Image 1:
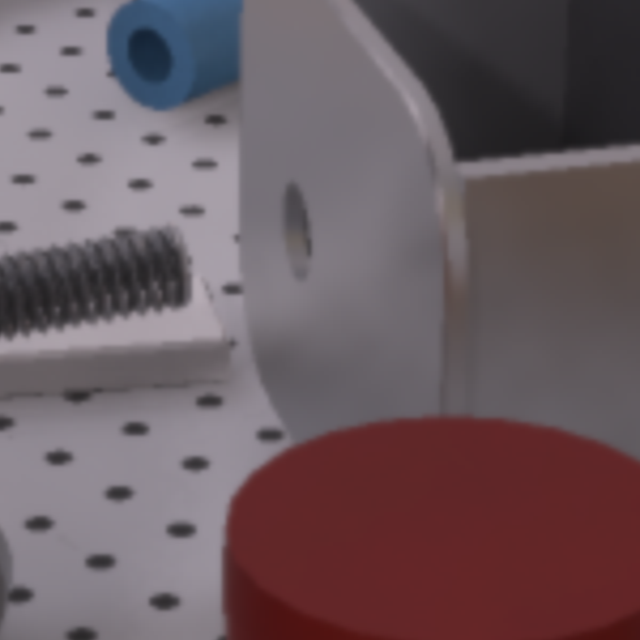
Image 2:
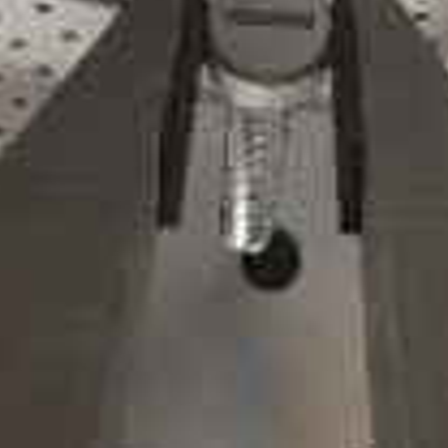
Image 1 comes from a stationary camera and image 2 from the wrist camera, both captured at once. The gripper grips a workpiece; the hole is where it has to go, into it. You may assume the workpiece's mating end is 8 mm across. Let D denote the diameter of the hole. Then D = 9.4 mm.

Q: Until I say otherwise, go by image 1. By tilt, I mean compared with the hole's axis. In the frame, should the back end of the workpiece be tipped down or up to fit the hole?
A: up
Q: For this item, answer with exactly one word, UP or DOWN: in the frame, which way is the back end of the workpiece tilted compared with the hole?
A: DOWN
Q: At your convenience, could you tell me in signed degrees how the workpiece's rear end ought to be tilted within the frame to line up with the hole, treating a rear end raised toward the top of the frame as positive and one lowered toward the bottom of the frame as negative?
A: +4°
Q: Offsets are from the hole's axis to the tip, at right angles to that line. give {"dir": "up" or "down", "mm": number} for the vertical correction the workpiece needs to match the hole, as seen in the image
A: {"dir": "up", "mm": 1.9}
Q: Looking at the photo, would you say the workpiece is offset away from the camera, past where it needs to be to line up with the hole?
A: No
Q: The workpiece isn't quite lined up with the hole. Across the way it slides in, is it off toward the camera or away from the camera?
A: toward
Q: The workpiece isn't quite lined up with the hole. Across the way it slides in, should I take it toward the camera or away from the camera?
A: away
